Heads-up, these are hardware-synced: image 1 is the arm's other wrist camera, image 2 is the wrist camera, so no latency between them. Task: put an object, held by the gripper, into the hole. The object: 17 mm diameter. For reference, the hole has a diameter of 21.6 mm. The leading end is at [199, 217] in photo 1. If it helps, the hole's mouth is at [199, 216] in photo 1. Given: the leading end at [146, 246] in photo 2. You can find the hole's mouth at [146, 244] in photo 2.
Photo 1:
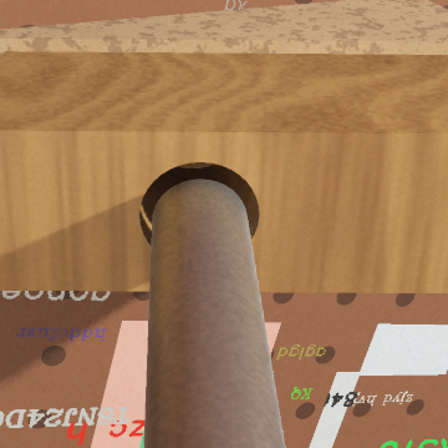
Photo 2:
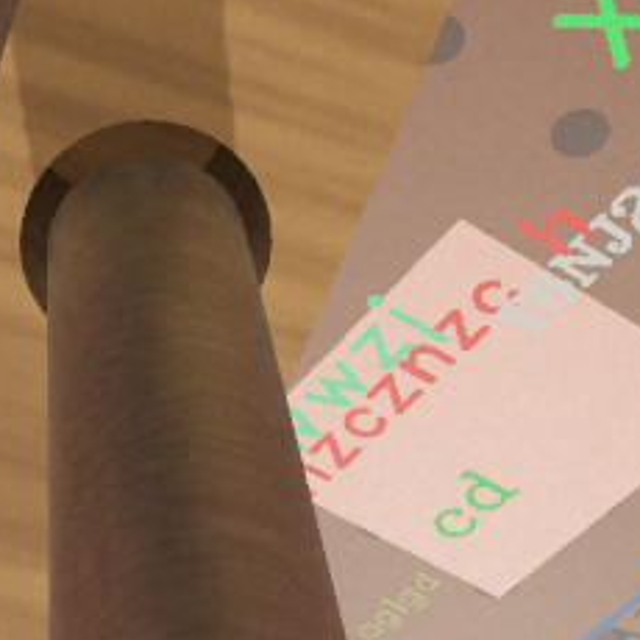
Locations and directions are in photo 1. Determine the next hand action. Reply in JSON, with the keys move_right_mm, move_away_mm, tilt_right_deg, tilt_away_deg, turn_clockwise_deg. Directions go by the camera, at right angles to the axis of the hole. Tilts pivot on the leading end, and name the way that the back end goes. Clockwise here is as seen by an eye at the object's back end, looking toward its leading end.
{"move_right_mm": 0.0, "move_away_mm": 0.0, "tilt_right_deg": 0, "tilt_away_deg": 0, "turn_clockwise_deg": 0}
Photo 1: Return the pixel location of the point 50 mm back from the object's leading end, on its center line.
[211, 413]
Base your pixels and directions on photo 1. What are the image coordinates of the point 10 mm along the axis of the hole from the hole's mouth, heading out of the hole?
[201, 245]
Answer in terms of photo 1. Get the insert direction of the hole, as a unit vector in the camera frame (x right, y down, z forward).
[0.00, -0.44, 0.90]
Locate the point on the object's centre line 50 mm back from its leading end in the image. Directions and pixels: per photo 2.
[182, 538]
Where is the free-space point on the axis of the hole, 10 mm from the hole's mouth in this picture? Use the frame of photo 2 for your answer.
[151, 290]
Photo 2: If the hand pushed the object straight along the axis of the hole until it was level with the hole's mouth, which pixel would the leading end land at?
[146, 244]
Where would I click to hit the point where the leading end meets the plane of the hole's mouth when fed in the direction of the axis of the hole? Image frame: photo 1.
[199, 216]
